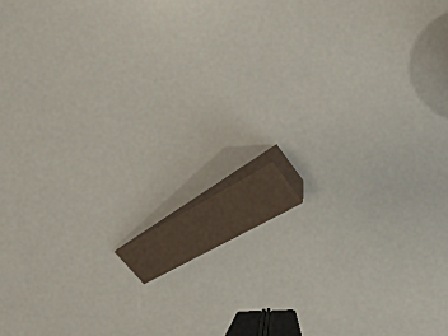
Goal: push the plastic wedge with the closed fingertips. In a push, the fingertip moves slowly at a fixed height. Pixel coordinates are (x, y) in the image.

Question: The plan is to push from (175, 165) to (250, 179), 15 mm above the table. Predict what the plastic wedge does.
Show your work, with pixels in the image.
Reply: In the image, it goes mostly right.
The center of mass is at (227, 209).
The push's line passes above the center of mass.
Pushing right, above the center of mass, turns it clockwise.
Answer: It slides, and turns clockwise by about 10° (seen from above).
